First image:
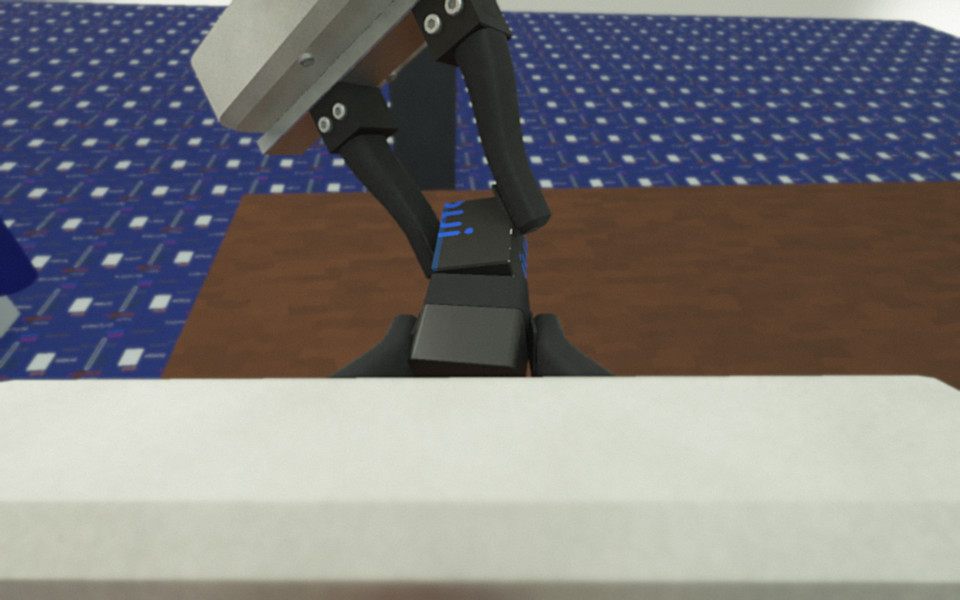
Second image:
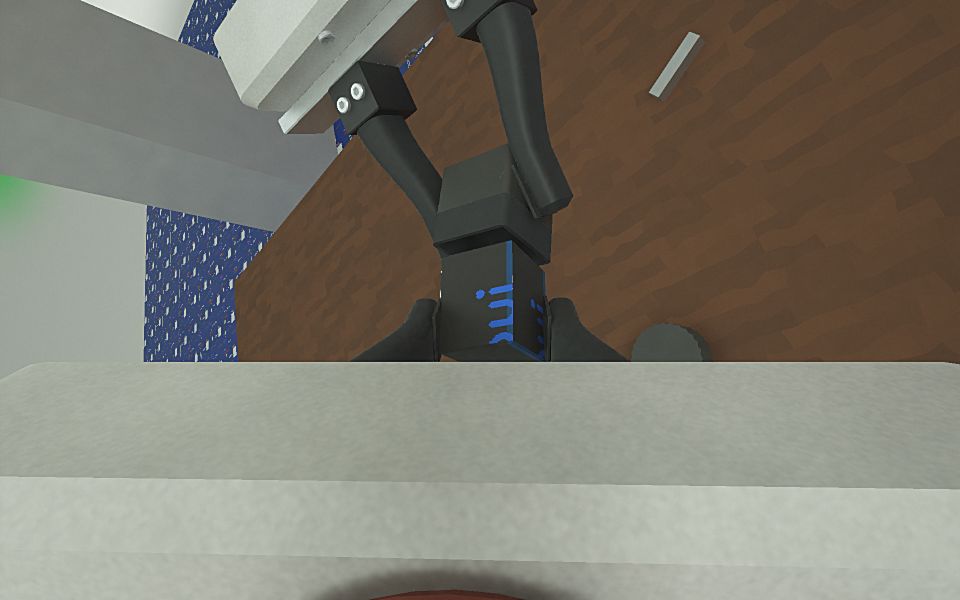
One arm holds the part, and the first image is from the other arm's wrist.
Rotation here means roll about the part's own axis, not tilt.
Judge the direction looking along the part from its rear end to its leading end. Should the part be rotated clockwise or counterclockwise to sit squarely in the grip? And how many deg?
26° clockwise
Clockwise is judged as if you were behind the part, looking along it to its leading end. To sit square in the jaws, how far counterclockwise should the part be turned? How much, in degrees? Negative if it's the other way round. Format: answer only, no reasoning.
-26
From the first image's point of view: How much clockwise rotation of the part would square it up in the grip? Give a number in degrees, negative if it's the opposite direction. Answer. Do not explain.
-26
